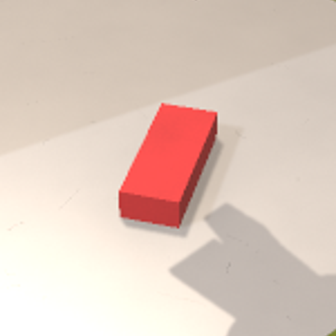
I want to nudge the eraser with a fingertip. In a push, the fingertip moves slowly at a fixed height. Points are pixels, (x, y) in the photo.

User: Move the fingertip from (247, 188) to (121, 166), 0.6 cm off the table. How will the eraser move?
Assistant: It slides, and turns clockwise by about 55° (seen from above).
